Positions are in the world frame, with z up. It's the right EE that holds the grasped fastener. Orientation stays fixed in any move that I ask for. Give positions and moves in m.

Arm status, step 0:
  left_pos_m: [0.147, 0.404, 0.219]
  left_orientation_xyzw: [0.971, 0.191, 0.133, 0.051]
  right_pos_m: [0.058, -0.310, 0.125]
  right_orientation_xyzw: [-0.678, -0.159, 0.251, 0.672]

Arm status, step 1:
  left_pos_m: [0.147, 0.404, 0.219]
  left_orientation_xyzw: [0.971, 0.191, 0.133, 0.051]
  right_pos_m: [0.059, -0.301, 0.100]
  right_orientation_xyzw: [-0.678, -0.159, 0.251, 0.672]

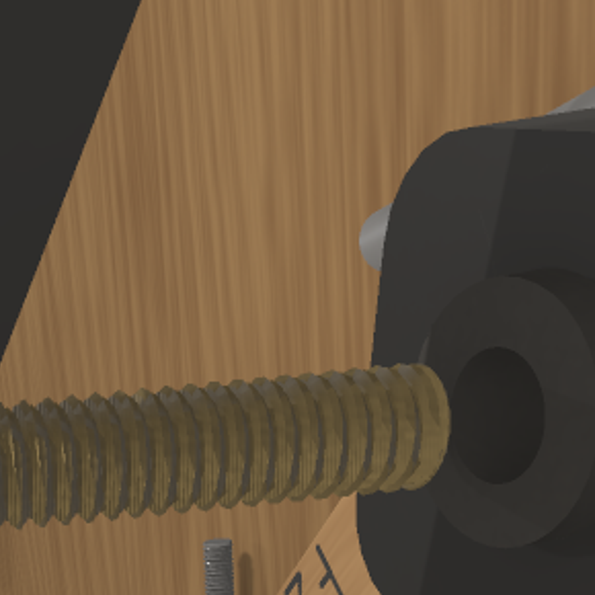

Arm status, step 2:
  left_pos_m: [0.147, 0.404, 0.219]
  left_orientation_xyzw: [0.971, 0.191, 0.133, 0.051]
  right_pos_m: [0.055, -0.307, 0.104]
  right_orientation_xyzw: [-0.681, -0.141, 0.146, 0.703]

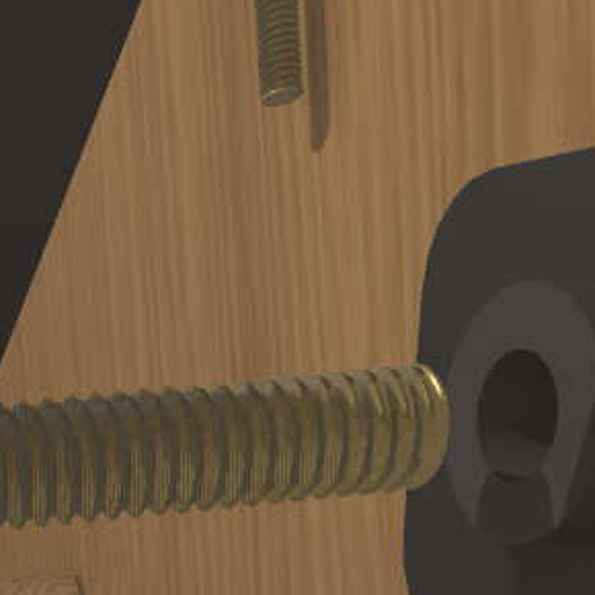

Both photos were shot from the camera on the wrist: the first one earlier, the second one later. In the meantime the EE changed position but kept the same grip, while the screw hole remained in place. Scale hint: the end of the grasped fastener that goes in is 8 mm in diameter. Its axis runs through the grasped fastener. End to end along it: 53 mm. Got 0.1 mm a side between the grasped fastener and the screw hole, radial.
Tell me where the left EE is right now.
[0.147, 0.404, 0.219]
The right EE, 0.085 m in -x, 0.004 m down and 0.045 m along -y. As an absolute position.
[-0.030, -0.352, 0.100]
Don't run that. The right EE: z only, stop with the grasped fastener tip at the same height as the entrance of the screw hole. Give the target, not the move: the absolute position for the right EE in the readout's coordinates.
[0.055, -0.307, 0.098]
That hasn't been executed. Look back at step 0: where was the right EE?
[0.058, -0.310, 0.125]
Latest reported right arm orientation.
[-0.681, -0.141, 0.146, 0.703]
